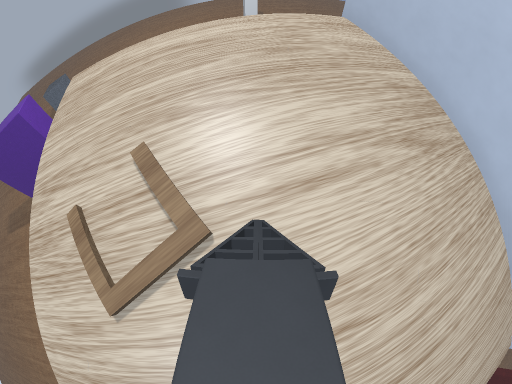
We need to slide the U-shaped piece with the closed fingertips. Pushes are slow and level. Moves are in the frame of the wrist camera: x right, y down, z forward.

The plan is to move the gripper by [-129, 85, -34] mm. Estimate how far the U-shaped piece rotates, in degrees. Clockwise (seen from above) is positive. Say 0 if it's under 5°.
0

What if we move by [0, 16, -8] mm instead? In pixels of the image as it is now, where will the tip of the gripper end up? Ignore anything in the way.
[257, 247]

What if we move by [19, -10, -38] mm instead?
[288, 219]

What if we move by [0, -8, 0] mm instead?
[257, 216]
